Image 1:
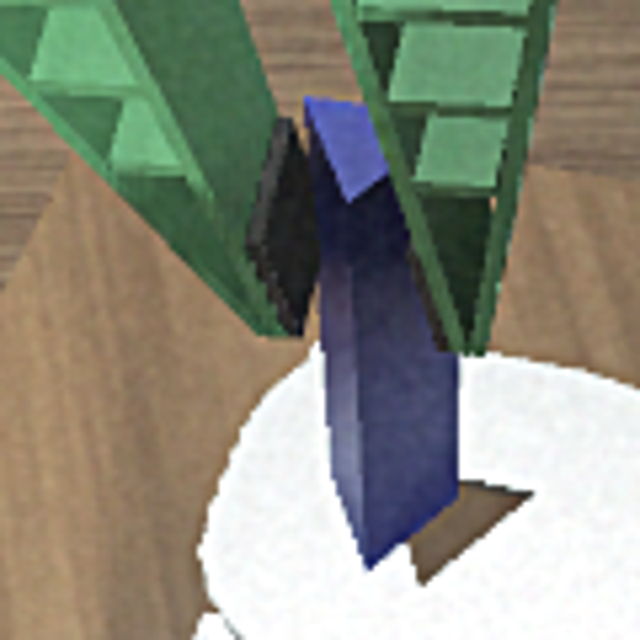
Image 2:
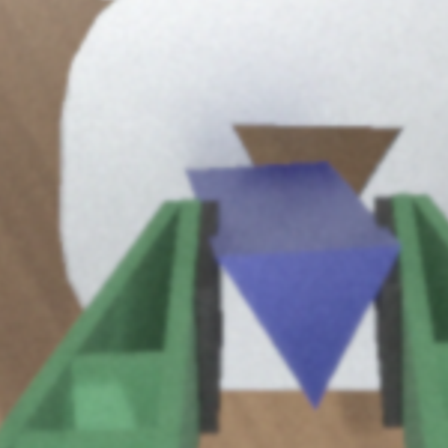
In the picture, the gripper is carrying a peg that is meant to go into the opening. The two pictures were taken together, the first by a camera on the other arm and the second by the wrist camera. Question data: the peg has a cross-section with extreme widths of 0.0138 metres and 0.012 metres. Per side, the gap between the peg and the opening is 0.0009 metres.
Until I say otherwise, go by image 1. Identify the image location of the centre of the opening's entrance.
(446, 513)

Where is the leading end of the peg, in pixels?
(385, 515)

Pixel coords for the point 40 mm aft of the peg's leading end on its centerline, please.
(373, 214)

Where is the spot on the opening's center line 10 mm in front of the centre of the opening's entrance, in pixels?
(442, 455)

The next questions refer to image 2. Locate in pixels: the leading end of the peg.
(257, 206)

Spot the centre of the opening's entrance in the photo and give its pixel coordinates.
(316, 174)

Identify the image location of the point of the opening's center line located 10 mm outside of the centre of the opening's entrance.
(326, 199)

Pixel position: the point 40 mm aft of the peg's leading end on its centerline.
(300, 283)

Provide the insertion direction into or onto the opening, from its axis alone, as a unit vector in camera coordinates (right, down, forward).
[-0.14, -0.15, 0.98]

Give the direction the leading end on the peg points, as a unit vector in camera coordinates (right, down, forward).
[-0.16, -0.05, 0.99]

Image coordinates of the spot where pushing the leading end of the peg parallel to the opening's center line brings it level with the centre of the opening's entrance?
(256, 202)

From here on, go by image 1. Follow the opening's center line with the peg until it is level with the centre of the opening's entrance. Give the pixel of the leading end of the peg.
(386, 524)

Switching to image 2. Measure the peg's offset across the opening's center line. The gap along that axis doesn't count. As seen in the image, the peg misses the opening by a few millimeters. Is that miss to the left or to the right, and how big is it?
To the left, 5.9 mm

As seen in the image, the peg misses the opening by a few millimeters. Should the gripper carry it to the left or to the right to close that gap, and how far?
To the right, 5.9 mm

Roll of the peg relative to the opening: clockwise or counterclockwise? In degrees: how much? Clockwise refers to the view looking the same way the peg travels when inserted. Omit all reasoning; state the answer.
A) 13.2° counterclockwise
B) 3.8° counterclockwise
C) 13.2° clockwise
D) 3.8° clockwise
B

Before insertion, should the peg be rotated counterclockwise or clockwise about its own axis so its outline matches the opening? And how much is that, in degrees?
clockwise, 3.8°

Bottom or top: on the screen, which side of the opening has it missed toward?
bottom

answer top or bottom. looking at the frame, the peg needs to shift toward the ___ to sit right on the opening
top

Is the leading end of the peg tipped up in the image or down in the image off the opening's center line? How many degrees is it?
down, 5.5°

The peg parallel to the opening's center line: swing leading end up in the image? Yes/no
yes

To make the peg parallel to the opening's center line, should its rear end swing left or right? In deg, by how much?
left, 1.0°

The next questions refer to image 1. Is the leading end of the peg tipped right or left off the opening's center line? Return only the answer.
left
